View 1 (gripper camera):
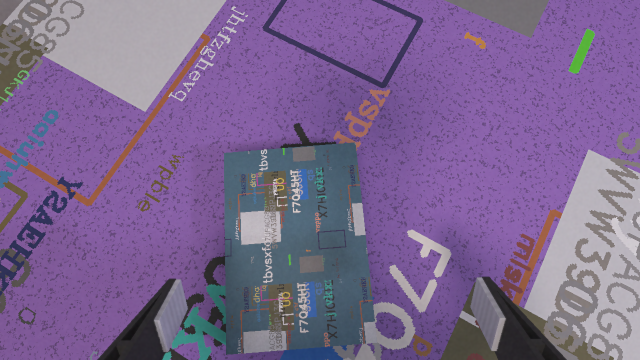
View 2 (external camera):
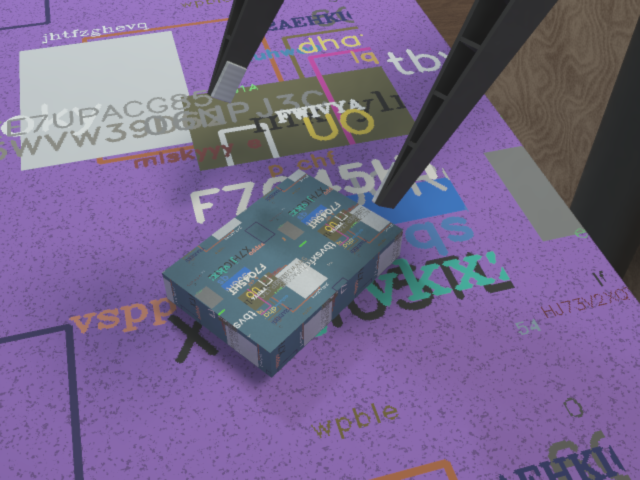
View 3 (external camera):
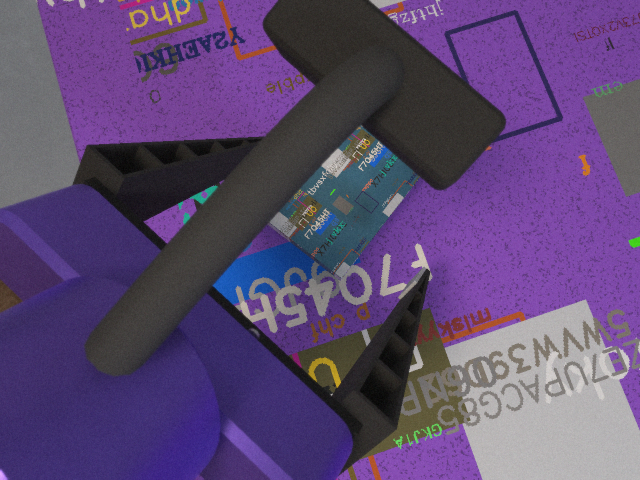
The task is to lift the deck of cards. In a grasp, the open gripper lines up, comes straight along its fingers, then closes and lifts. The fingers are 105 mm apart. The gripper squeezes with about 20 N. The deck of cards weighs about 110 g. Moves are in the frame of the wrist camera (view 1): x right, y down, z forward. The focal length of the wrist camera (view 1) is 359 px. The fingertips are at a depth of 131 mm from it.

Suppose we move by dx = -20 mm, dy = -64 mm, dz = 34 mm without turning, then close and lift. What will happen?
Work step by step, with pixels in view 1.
Open fingertips: (170, 130) and (398, 127)
Their height above the table: 45 mm
Way in: clear.
Between the pads: nothing. They close 32 mm to the side of it.
Answer: The fingers miss it, and close on air.
